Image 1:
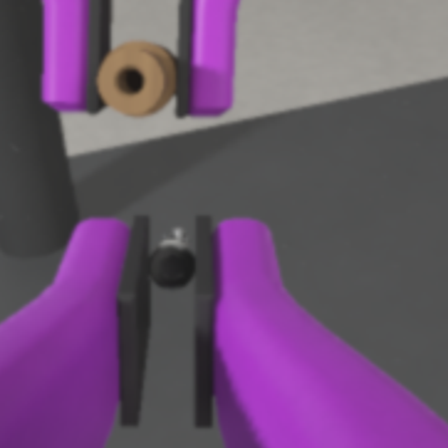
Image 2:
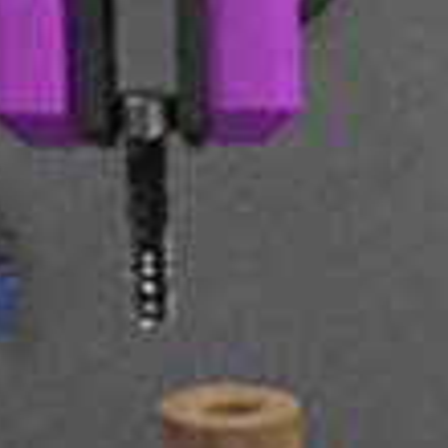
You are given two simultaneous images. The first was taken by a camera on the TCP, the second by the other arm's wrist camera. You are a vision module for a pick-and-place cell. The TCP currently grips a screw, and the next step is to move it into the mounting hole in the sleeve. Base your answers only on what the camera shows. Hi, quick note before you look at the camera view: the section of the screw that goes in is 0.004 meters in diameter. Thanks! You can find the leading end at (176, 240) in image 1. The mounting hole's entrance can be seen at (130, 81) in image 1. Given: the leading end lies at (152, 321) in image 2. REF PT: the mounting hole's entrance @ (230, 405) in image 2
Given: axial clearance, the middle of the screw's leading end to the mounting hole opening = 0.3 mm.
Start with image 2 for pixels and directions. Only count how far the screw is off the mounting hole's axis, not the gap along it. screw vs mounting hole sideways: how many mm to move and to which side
6.1 mm, right
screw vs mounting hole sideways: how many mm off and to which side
6.1 mm, left
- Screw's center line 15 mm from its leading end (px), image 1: (173, 259)
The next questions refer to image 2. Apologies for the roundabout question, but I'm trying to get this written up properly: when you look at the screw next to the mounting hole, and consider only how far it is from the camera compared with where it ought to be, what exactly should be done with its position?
Move it closer to the camera
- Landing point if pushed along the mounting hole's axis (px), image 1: (176, 240)
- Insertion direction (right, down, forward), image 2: [0.00, 0.95, 0.30]
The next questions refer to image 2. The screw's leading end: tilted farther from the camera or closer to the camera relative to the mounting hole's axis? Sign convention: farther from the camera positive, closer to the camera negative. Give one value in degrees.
4
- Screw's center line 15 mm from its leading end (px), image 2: (146, 156)
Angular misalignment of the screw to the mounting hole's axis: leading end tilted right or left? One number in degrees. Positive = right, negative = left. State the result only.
1
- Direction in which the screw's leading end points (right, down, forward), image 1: [0.01, -0.04, 1.00]
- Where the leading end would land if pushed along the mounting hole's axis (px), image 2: (153, 324)
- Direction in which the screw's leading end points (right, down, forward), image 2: [0.01, 0.93, 0.36]
